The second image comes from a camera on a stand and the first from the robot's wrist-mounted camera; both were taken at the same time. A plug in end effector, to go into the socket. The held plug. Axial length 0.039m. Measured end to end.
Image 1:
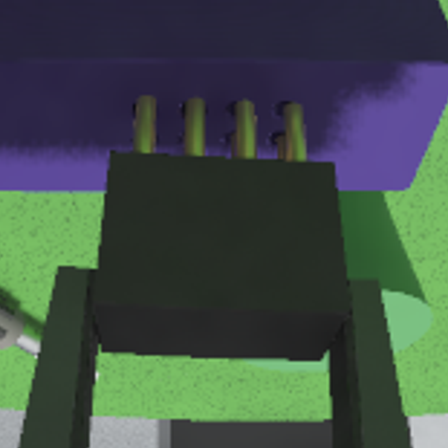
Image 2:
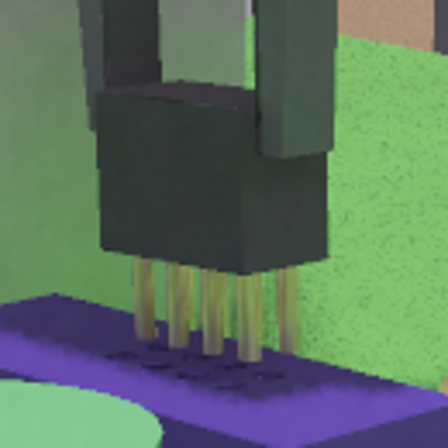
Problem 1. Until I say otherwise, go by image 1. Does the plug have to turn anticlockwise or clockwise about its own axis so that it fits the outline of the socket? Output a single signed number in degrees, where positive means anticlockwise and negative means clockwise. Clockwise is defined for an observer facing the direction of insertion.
+2

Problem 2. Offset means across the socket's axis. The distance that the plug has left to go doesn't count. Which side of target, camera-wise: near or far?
Near.

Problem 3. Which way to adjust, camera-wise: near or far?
Far.

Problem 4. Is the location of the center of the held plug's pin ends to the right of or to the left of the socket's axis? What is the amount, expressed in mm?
1 mm right
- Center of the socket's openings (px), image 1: [214, 125]
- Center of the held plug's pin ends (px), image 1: [218, 121]
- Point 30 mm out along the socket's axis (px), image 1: [222, 279]
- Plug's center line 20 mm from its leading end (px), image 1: [218, 222]
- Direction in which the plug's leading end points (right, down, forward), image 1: [0.04, -0.77, 0.64]
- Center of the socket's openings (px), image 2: [194, 365]
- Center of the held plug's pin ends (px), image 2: [216, 344]
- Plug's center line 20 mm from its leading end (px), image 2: [212, 215]
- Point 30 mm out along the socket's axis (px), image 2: [192, 171]
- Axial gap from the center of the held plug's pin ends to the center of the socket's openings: 3 mm
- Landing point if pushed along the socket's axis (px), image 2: [216, 361]
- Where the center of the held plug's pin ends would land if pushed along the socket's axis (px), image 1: [217, 109]

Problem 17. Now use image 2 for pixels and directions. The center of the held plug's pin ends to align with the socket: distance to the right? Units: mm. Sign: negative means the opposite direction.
-3

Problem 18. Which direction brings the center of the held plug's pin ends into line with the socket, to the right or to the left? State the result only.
Left

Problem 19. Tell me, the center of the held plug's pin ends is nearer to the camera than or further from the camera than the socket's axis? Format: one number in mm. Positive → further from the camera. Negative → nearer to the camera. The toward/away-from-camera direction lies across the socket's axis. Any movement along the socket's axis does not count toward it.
+3
